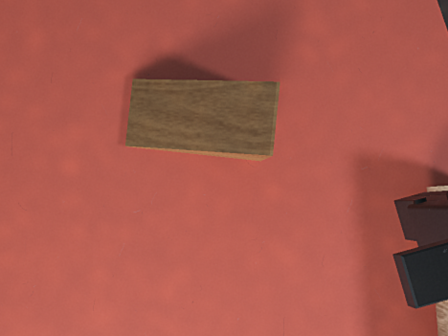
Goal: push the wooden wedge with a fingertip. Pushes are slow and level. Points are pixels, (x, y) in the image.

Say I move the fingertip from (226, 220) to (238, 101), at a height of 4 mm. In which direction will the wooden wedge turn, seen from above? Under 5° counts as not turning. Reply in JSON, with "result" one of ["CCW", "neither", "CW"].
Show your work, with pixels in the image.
In the image, it goes mostly up.
The center of mass is at (218, 119).
The push's line passes right of the center of mass.
Pushing up, right of the center of mass, turns it counterclockwise.
Answer: {"result": "CCW"}
